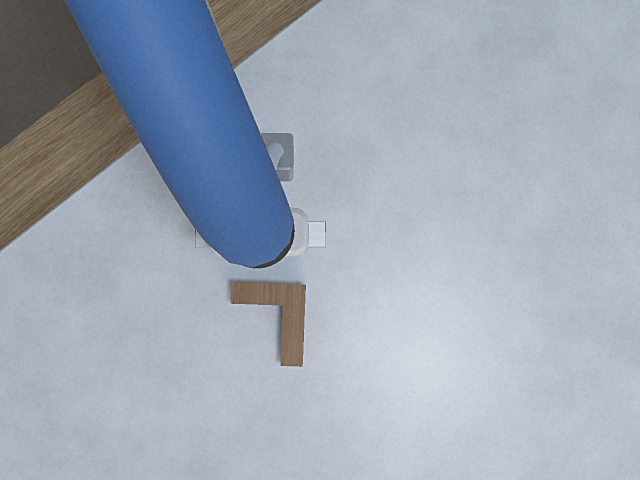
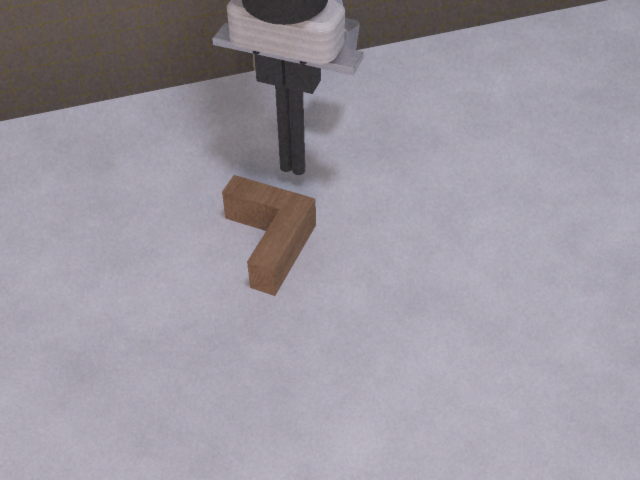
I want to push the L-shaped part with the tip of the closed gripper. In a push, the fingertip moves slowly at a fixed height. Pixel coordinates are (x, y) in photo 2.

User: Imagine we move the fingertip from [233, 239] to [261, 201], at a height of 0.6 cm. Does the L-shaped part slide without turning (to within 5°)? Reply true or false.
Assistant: false
